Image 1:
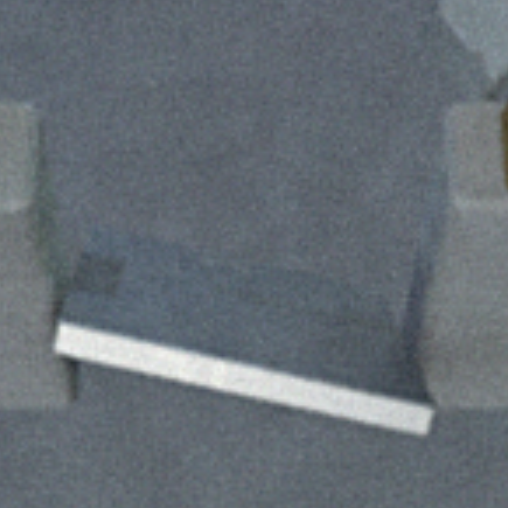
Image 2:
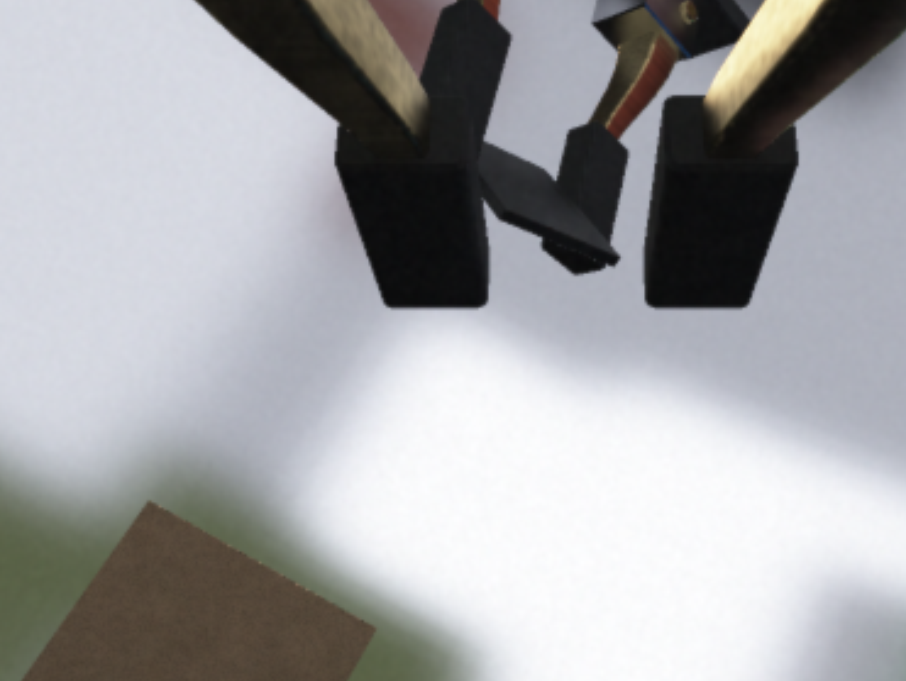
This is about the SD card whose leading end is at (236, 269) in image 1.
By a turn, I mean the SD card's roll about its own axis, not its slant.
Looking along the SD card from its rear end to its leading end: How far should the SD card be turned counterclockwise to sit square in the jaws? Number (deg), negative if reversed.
14
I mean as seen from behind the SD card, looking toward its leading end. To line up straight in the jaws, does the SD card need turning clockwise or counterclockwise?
Counterclockwise
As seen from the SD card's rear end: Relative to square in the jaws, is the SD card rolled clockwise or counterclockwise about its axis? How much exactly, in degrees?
Clockwise, 14°
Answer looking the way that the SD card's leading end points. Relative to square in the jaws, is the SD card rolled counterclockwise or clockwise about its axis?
Clockwise
